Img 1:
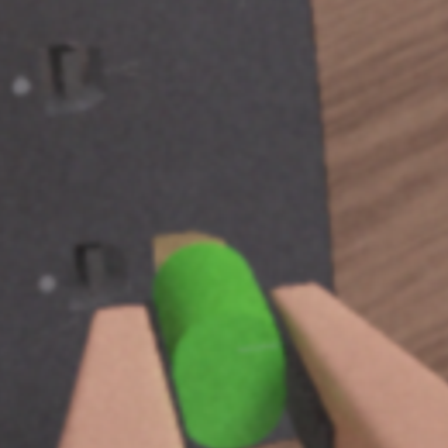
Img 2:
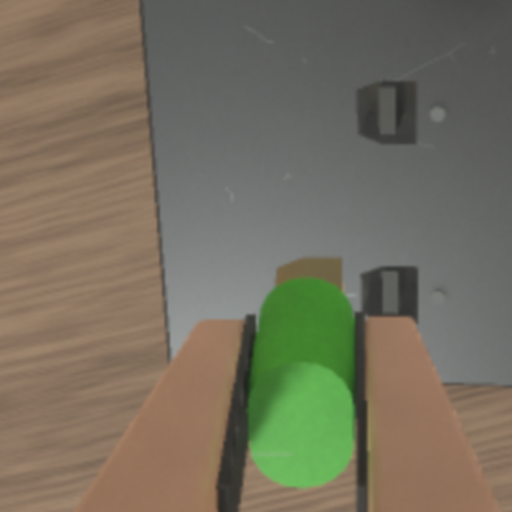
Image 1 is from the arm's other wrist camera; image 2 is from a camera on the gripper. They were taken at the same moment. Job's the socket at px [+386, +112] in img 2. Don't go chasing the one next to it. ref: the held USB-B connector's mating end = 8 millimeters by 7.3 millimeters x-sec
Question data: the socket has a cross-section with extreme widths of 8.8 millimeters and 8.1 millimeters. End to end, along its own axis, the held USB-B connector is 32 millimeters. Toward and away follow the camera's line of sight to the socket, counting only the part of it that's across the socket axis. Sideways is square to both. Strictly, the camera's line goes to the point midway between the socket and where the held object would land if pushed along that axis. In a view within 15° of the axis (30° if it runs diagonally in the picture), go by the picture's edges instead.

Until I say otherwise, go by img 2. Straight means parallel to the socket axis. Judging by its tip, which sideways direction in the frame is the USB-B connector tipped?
Left

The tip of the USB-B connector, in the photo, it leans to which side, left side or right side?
left

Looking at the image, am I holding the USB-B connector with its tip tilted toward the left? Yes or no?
Yes

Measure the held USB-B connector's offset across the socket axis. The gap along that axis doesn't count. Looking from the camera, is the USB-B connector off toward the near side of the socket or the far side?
Far side

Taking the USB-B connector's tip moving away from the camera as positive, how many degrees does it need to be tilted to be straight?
-3°

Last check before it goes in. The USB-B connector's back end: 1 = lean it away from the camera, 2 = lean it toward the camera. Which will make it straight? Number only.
1
